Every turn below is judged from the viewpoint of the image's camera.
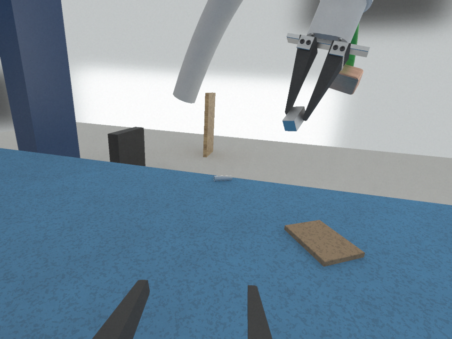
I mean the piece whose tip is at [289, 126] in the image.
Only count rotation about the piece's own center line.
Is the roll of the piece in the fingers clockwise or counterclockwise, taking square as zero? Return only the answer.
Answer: counterclockwise
